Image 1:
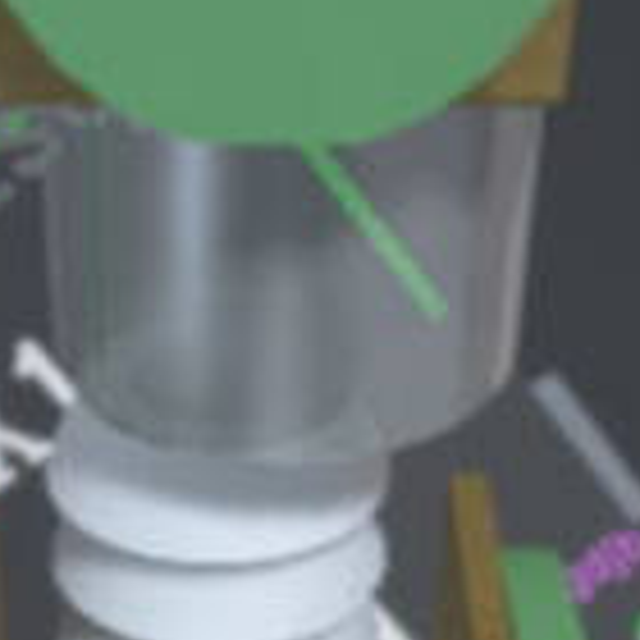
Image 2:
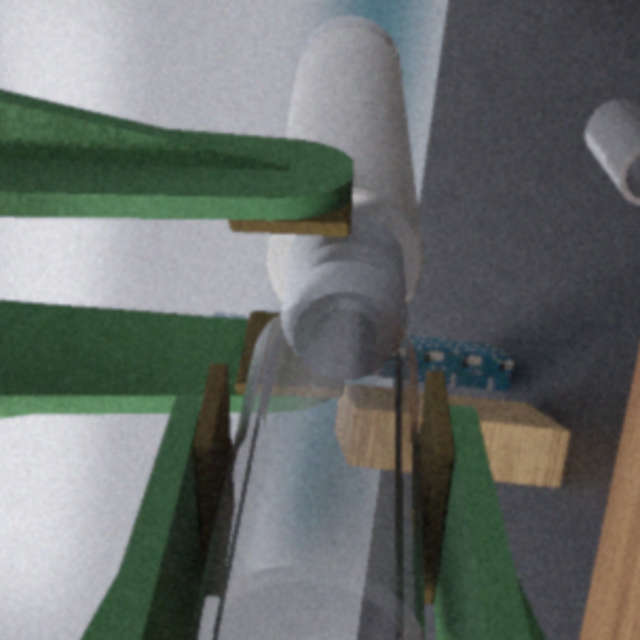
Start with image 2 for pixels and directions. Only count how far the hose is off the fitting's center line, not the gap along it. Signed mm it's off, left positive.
1 mm

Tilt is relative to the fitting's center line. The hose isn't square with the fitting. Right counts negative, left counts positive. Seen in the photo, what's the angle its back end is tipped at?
2°

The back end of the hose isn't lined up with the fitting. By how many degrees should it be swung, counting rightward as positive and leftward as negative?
+2°

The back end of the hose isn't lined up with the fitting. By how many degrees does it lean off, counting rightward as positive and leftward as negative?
-2°

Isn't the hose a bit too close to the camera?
No

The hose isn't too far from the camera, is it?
Yes, it is.
